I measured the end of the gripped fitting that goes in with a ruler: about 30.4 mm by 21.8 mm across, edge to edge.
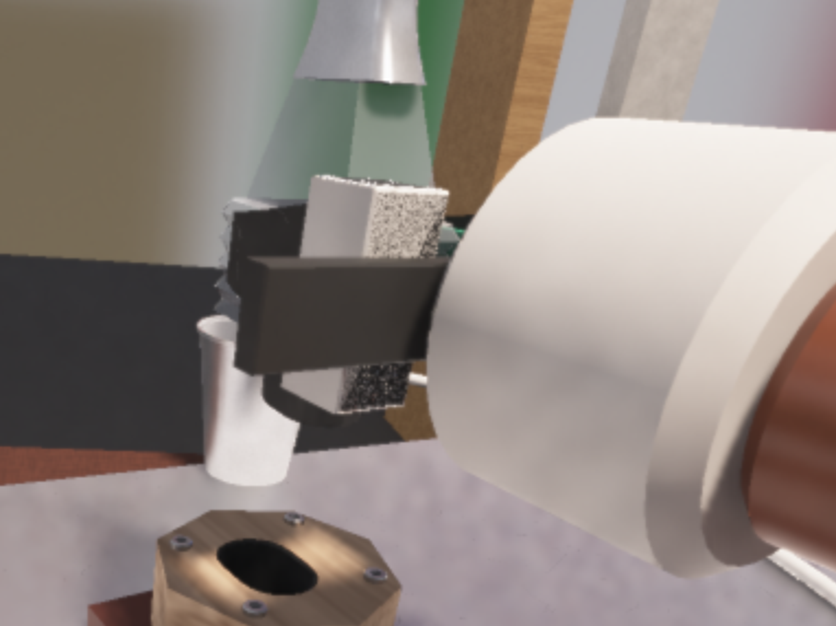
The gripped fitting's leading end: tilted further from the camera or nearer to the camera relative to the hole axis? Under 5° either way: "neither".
neither
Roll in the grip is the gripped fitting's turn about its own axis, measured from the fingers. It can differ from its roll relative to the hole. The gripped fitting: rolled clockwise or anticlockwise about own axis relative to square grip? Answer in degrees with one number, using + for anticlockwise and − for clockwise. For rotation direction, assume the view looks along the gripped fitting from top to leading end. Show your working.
Across its leading end, its midline runs from (275, 410) to (342, 404)
Square in the fingers, that would run from (278, 412) to (340, 403)
So it's rolled about 7° clockwise
So: -7
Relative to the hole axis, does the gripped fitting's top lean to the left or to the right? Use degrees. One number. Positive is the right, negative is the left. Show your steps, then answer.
Leading end at (309, 407)
50 mm back along its center line: (337, 208)
If it were straight, that would be at (339, 208)
The difference has a component of 2.5 px to the left
At about 4.24 px/mm, that's 2.5 / 4.24 = 0.6 mm
Its top leans asin(0.6 / 50) = 1° that way, so its leading end points to the right
So: -1
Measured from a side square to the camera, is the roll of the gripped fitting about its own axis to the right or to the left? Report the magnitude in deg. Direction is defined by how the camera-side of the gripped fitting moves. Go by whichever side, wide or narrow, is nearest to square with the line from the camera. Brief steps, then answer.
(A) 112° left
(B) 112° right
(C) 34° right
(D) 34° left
Across its leading end, its midline runs from (275, 410) to (342, 404)
Square to the camera, that would run from (270, 402) to (349, 412)
So it's rolled about 34° to the right
So: C
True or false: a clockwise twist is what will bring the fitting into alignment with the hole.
False
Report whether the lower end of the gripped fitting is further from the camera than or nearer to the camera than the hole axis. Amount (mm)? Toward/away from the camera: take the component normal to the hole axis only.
further, 1.9 mm
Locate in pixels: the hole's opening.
(266, 565)
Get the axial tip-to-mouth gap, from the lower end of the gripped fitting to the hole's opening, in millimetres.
48.1 mm
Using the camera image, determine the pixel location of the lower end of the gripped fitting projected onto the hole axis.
(288, 407)
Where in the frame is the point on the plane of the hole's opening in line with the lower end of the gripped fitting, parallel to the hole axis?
(286, 565)
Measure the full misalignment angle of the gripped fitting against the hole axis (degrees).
1°
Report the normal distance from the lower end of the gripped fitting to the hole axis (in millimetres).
6.0 mm
